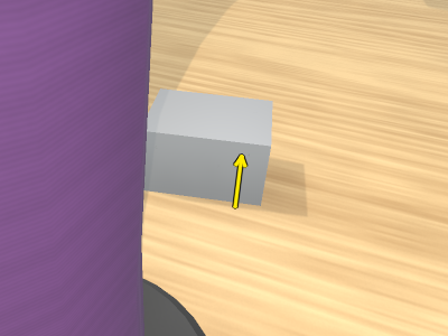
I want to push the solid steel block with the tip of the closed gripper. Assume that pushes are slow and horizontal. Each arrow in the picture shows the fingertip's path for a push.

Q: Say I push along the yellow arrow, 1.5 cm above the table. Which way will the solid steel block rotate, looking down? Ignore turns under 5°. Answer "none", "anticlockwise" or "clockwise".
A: anticlockwise

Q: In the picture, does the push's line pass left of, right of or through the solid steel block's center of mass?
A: Right of it

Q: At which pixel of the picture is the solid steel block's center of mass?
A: (208, 145)
